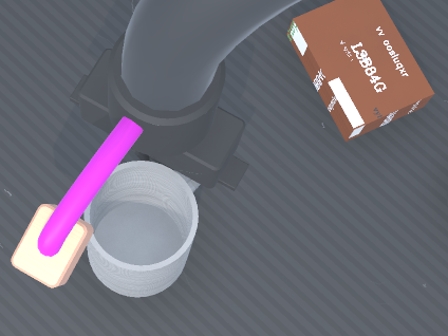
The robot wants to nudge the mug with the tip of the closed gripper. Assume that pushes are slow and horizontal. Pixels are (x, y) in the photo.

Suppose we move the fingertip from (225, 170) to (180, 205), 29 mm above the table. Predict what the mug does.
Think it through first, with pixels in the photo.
In the photo, it goes mostly left.
The center of mass is at (145, 227). Projected to the push's height, it's at (144, 231).
The push's line passes through the center of mass.
Pushing left, through the center of mass, slides it with almost no turn.
Answer: It slides along with almost no turn.
